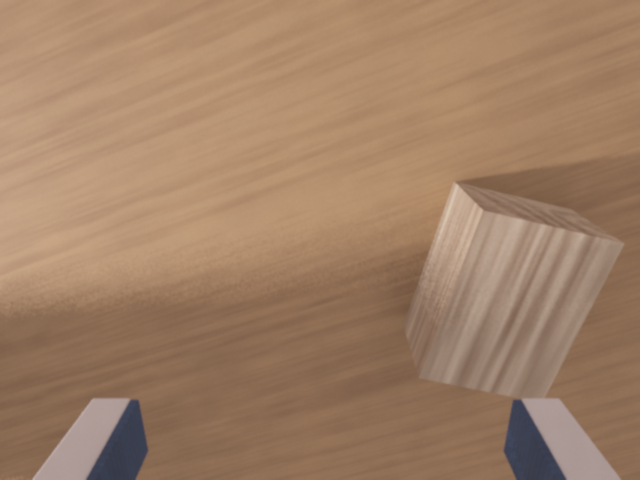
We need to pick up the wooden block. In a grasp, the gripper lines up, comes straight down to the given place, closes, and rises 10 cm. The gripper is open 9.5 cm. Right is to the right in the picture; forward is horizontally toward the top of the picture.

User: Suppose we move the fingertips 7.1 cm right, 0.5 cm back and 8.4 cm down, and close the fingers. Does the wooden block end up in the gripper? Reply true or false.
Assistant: true

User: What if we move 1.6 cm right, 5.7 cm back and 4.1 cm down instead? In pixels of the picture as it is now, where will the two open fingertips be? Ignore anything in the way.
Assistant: [242, 461] and [487, 461]

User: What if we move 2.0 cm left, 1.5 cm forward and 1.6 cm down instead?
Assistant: [84, 341] and [422, 340]

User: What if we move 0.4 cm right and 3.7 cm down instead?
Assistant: [194, 344] and [479, 344]

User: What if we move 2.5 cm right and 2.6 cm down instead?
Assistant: [254, 364] and [558, 364]
